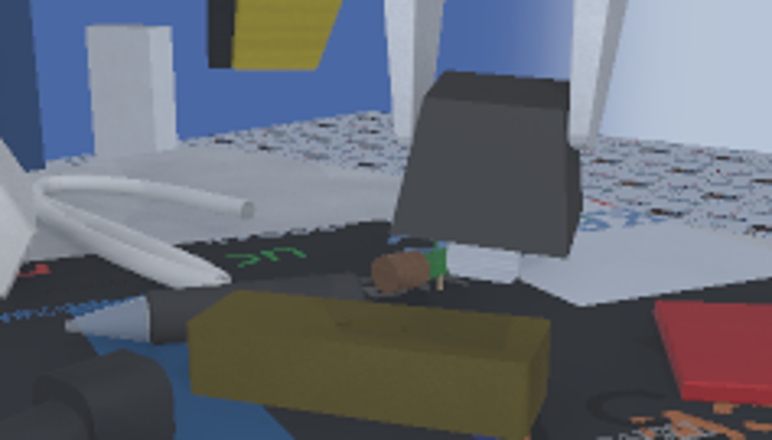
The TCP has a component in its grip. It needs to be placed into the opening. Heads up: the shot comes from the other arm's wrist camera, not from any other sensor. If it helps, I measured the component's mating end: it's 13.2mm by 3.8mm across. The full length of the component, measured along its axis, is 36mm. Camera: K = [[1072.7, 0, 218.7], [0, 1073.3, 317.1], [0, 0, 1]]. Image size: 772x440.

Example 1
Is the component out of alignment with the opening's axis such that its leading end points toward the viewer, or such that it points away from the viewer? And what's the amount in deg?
11 deg away

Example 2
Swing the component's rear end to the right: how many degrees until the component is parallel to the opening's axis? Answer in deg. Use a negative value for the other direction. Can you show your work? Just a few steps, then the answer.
Leading end at [482, 275]
30 mm back along its center line: [497, 120]
If it were straight, that would be at [488, 113]
The difference has a component of 7.8 px to the right
At about 5.88 px/mm, that's 7.8 / 5.88 = 1.3 mm
Its rear end leans asin(1.3 / 30) = 2° that way, so its leading end points to the left
Final answer: -2

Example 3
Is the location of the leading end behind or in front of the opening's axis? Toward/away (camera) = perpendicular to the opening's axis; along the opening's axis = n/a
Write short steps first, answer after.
Leading end at [482, 275], opening at [372, 325]
Gap along the axis ≈ 14.7 mm
Pushed straight in, it lands at [479, 349]
Its miss has a component of 22.0 px toward the viewer
Scale that way ≈ 1.66 px/mm
Offset = 22.0 / 1.66 = 13.3 mm
Final answer: In front
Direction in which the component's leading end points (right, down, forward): [0.03, 0.87, 0.49]
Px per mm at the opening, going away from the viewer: 1.6
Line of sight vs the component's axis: 63 deg
